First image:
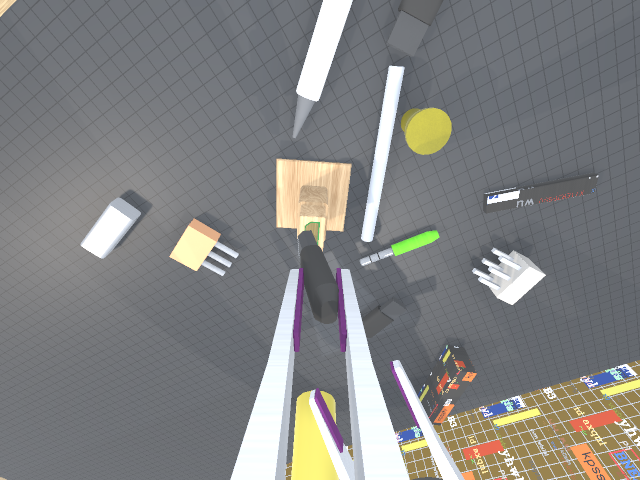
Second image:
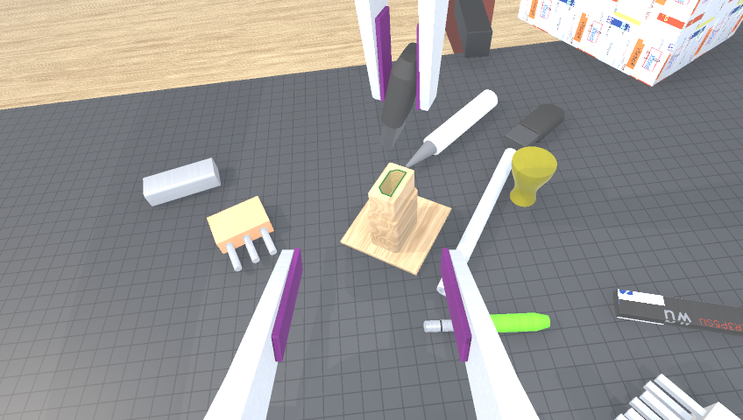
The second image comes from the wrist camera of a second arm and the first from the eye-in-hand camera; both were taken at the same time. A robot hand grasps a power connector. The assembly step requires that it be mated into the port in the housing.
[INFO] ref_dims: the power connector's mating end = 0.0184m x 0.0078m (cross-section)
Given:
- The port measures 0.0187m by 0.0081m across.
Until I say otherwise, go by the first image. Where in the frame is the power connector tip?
x=304, y=244

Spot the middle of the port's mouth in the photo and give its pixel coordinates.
x=311, y=235

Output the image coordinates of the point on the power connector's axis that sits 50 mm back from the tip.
x=326, y=305

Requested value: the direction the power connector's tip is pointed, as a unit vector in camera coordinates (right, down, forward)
[-0.23, -0.51, 0.83]

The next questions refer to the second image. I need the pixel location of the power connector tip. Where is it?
x=390, y=135

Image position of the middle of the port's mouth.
x=391, y=181

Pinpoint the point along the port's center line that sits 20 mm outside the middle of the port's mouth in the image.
x=390, y=157

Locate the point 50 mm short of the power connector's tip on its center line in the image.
x=410, y=60

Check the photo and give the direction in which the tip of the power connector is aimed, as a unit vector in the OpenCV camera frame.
[-0.13, 0.50, 0.85]

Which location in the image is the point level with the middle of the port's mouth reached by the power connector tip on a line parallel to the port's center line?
x=392, y=169

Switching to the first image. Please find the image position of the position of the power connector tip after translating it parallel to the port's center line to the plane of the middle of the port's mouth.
x=306, y=223

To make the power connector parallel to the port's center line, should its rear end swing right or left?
Left

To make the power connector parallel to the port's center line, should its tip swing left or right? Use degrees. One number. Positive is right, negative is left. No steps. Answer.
14

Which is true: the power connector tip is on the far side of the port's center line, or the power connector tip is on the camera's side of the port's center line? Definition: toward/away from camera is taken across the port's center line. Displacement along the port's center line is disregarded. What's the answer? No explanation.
Camera's side

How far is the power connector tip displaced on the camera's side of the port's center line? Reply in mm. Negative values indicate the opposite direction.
9
